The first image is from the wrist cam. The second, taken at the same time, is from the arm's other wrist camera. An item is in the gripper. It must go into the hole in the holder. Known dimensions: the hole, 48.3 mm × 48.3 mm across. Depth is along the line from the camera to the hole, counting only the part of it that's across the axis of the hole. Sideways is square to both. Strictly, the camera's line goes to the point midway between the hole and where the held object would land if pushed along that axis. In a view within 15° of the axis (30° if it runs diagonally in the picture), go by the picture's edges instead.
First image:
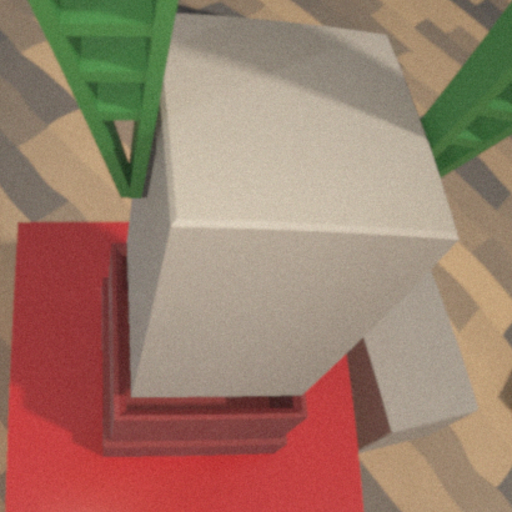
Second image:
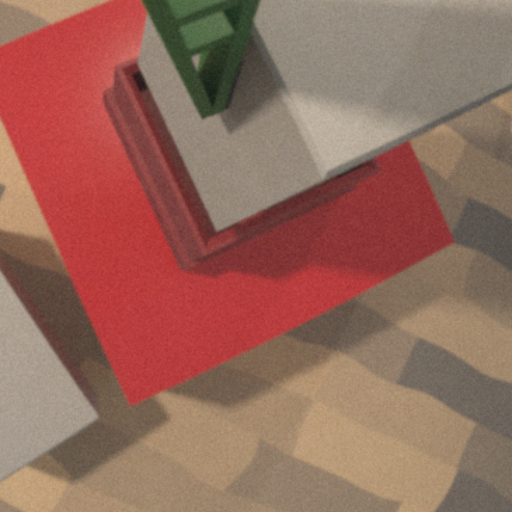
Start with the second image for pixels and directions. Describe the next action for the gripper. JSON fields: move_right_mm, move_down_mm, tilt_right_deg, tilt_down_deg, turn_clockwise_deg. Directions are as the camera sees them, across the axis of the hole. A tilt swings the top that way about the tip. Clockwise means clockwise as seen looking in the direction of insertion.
{"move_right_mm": 0.0, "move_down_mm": 0.0, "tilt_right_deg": 0, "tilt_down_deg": 0, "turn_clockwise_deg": 0}
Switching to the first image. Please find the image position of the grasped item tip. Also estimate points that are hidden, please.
[212, 316]
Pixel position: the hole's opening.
[207, 326]
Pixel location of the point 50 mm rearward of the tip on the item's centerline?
[254, 220]
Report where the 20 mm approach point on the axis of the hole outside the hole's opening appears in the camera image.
[221, 297]
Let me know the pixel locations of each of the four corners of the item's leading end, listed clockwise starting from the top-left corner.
[129, 245], [279, 248], [298, 393], [134, 395]
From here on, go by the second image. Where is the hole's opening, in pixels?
[252, 118]
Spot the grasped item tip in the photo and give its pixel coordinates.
[258, 110]
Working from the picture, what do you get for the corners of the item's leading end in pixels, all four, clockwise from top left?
[141, 66], [293, 5], [369, 156], [217, 227]
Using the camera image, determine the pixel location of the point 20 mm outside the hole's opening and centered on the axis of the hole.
[270, 98]
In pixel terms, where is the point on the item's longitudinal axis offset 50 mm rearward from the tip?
[316, 46]
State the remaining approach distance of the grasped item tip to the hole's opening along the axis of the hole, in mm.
7.4 mm
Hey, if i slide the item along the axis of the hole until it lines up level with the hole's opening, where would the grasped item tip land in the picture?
[252, 117]
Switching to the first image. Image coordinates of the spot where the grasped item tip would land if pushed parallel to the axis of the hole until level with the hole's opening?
[207, 326]
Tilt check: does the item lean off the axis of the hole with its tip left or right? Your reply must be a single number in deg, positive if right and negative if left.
0
